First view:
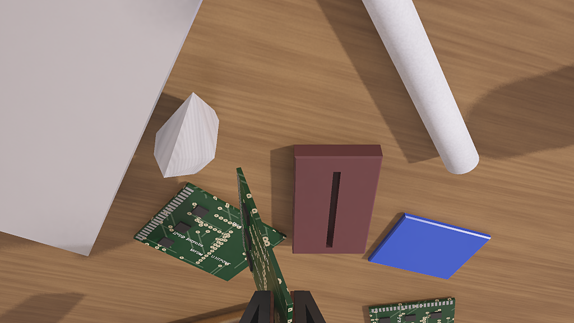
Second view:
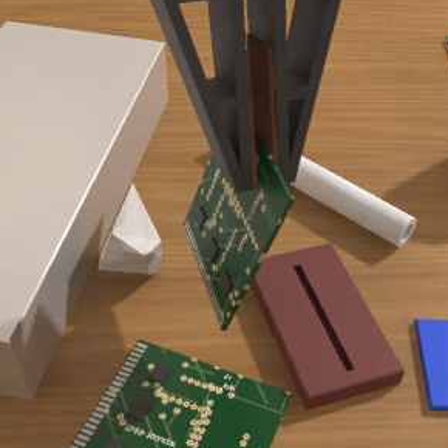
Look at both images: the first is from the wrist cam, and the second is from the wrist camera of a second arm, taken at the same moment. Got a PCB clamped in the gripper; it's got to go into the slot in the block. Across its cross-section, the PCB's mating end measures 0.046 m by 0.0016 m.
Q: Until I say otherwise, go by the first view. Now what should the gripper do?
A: Swing the PCB's back end 19° to the left and 3° toward the viewer, pivoting on its leading end. Move the PCB 36 mm to the right and 18 mm away from the viewer. Then push it straight in.
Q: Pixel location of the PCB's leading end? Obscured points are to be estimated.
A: (241, 210)
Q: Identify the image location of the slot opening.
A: (332, 212)
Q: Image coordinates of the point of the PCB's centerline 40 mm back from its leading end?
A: (274, 302)
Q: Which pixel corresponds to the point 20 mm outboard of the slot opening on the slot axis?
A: (336, 251)
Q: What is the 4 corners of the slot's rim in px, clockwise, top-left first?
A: (333, 171), (340, 171), (332, 247), (325, 247)
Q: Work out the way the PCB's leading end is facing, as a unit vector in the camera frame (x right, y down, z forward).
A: [-0.32, -0.67, 0.67]
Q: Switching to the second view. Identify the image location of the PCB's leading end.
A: (203, 275)
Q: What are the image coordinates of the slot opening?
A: (321, 314)
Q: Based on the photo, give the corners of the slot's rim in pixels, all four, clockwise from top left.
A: (292, 266), (300, 264), (354, 369), (346, 371)
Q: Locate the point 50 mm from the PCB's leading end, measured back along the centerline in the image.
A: (258, 153)
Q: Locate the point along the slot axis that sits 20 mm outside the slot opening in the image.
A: (328, 274)
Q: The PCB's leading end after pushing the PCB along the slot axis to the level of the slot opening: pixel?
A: (203, 302)
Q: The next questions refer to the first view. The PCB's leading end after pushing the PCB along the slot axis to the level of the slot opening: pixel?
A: (244, 184)
